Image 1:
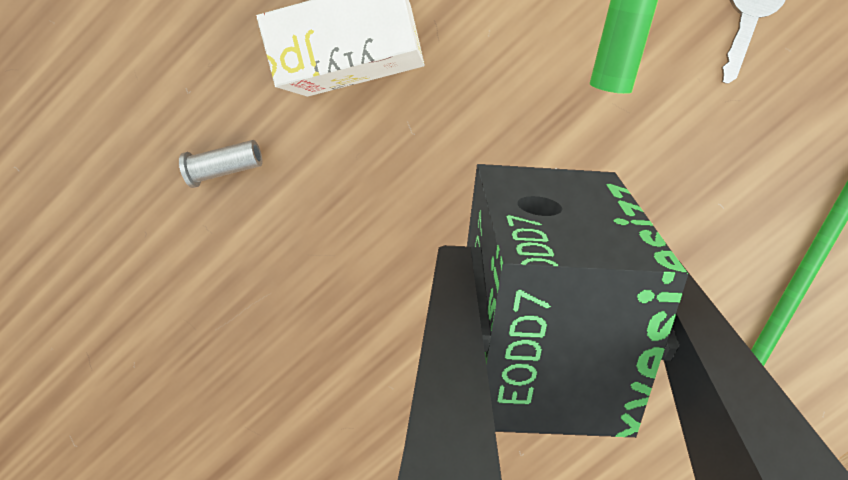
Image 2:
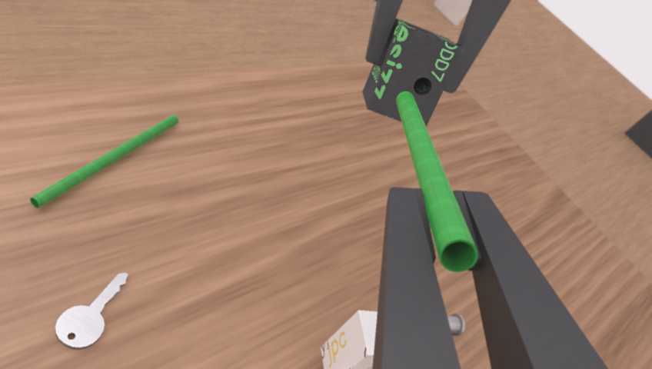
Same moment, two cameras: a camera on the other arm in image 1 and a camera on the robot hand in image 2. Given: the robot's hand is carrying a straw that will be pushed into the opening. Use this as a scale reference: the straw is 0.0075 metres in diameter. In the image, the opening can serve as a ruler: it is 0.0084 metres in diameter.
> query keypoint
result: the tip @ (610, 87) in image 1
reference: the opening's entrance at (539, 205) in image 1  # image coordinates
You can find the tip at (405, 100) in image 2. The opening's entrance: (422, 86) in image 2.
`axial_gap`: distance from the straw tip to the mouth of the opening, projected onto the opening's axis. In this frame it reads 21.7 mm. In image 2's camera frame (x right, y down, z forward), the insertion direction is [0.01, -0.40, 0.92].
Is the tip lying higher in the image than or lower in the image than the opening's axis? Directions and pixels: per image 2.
Lower

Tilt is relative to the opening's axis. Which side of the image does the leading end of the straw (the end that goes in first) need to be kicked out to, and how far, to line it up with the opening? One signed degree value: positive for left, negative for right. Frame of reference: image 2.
3°

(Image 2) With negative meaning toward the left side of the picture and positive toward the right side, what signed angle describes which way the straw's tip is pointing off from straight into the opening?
+3°

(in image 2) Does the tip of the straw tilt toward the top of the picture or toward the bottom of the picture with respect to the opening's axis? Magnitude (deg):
0°
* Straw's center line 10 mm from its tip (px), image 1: (626, 29)
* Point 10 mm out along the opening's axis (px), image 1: (548, 155)
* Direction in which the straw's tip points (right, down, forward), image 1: [-0.13, 0.88, 0.46]
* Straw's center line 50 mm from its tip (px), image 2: (417, 137)
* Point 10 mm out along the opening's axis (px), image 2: (426, 91)
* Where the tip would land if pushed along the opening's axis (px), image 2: (398, 88)
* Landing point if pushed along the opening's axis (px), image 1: (586, 197)

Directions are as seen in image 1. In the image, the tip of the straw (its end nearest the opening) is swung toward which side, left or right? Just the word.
left

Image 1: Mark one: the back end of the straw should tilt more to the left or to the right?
left
